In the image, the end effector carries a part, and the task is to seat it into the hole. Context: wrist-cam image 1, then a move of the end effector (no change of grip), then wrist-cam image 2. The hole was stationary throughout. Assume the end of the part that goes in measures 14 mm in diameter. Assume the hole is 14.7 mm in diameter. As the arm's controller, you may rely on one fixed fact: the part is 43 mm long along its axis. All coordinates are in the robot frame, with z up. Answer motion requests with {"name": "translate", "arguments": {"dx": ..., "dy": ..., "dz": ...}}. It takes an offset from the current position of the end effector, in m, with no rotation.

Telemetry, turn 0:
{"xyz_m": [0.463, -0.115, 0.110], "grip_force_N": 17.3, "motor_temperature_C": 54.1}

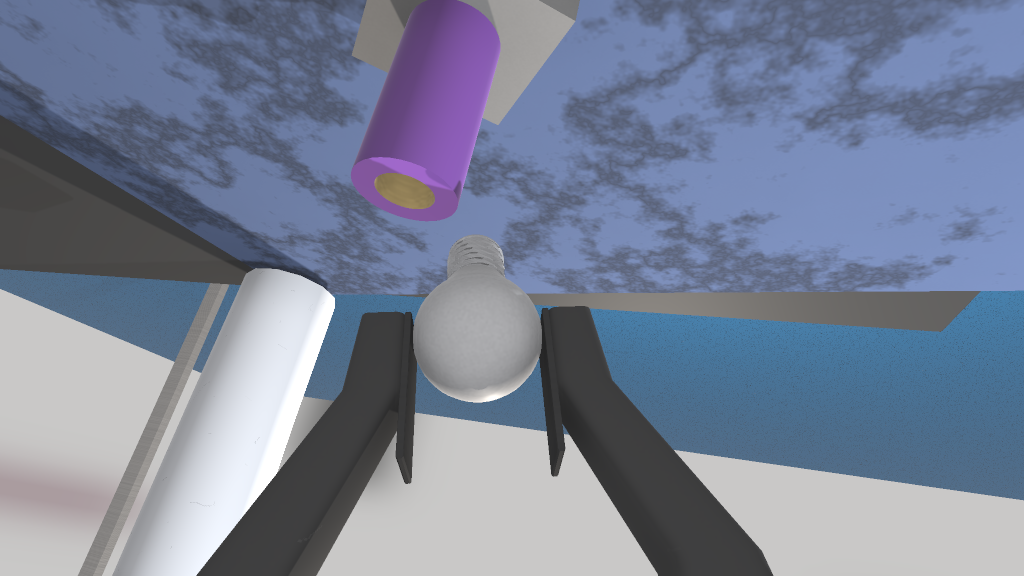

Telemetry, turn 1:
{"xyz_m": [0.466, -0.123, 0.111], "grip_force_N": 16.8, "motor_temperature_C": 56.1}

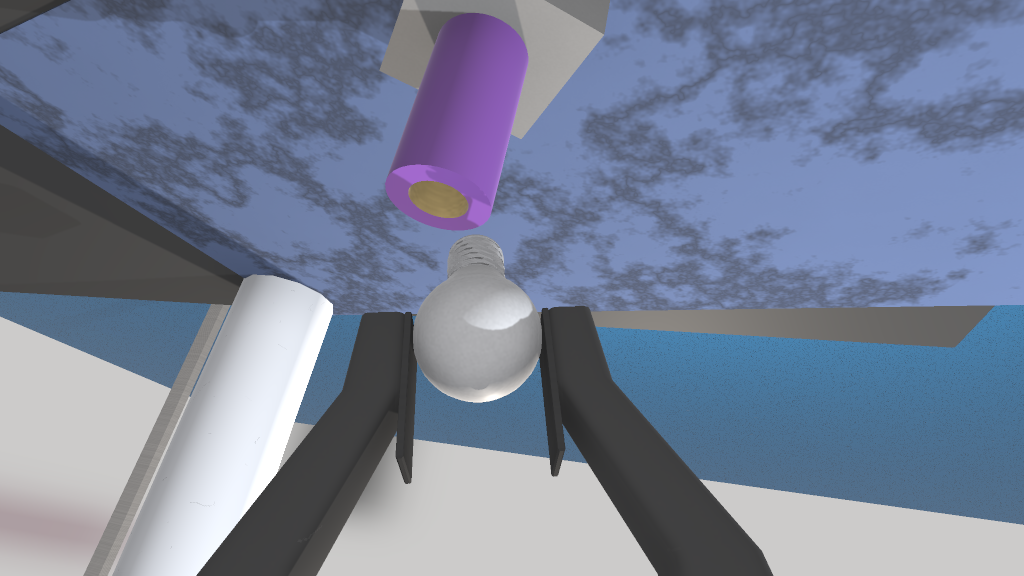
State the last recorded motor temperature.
56.1 C
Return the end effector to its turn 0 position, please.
{"name": "translate", "arguments": {"dx": -0.003, "dy": 0.008, "dz": -0.001}}
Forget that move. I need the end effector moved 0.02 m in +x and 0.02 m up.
{"name": "translate", "arguments": {"dx": 0.020, "dy": 0.000, "dz": 0.020}}
